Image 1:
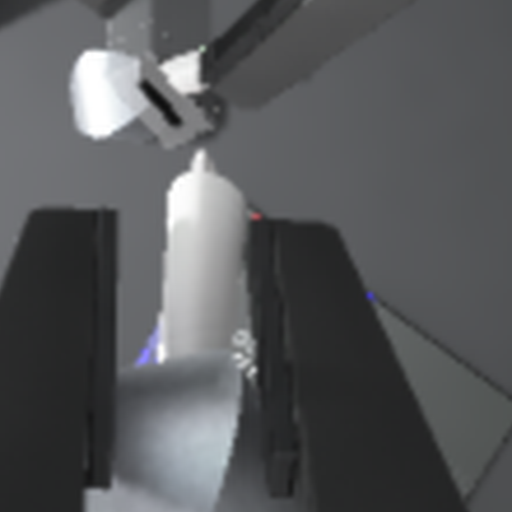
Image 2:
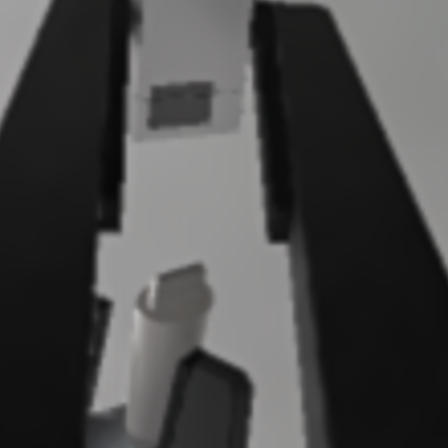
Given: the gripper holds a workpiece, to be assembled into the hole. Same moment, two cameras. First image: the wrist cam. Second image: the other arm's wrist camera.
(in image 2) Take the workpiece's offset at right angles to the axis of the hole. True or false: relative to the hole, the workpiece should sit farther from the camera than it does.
True
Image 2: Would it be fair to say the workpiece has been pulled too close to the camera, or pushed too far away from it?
pulled
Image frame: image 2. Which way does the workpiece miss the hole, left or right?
right
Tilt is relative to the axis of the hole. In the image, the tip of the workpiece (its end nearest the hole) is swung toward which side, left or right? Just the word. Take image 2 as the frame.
right
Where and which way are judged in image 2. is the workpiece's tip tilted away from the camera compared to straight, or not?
no
